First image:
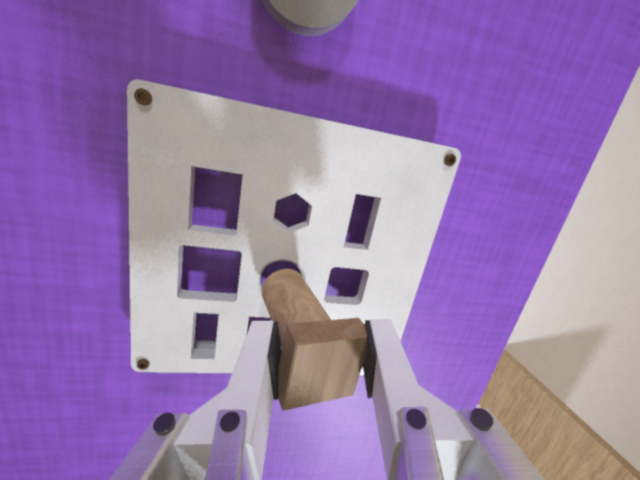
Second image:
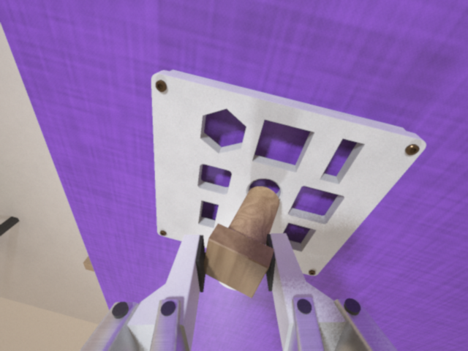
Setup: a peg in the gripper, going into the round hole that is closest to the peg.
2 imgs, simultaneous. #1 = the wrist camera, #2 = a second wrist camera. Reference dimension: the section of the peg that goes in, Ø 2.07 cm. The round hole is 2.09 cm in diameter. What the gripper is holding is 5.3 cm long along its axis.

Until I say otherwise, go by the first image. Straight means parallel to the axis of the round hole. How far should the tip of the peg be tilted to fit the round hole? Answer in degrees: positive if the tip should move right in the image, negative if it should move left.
+12°
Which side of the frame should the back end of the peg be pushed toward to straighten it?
Left
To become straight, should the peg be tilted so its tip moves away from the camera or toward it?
It should be tilted so its tip moves away from the camera.
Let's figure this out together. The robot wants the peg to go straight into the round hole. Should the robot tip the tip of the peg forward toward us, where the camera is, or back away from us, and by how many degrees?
Back away from us, 5 degrees.
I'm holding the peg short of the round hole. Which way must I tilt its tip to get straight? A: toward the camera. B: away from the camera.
B
